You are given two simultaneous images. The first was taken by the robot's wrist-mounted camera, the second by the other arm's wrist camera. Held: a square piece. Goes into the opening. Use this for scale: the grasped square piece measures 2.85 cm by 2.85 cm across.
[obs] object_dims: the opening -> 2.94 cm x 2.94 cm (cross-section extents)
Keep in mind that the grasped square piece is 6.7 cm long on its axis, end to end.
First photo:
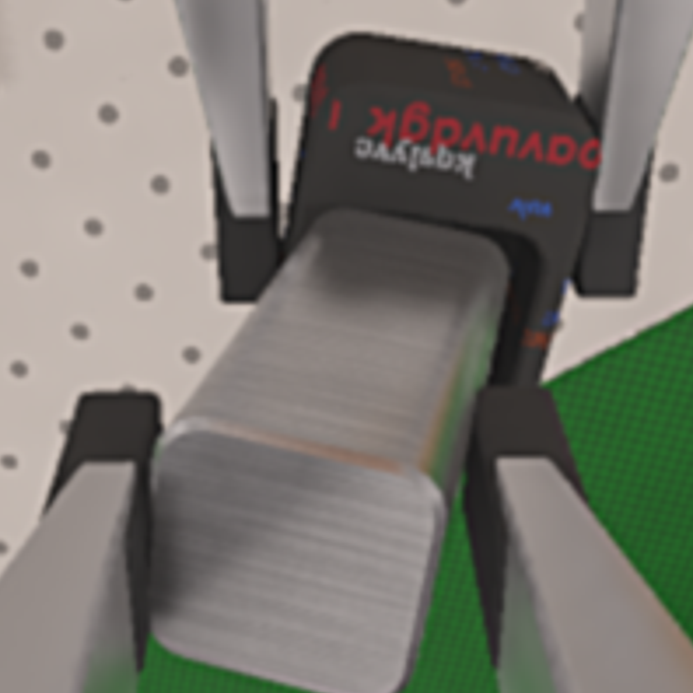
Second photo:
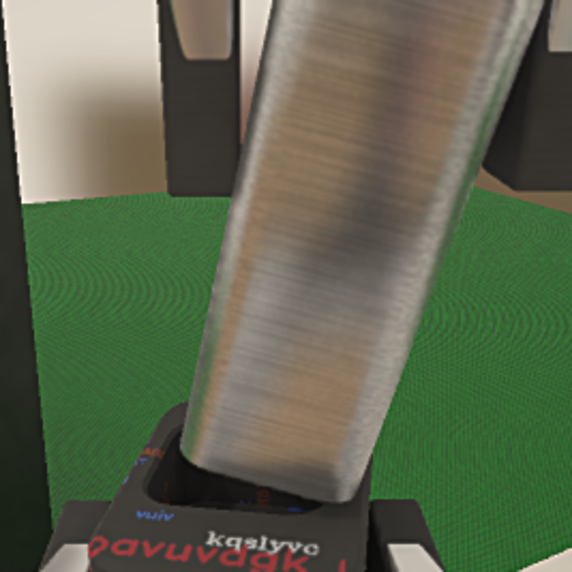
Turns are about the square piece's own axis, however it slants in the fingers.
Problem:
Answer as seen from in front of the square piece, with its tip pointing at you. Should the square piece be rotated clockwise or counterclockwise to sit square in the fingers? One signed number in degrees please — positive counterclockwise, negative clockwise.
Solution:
-8
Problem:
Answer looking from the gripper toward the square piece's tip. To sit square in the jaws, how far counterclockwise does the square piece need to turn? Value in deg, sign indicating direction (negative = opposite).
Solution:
8
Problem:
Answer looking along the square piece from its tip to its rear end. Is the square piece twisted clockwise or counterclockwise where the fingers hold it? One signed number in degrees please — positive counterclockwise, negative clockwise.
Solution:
8
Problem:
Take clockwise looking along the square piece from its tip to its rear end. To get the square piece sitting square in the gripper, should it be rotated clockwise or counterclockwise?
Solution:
clockwise
